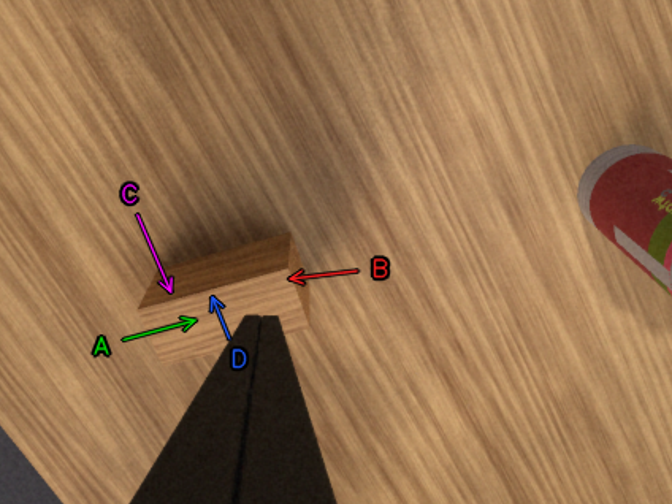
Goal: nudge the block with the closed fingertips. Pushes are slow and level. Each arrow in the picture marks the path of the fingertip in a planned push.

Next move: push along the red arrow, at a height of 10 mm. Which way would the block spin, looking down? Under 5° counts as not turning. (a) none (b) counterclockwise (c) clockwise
a
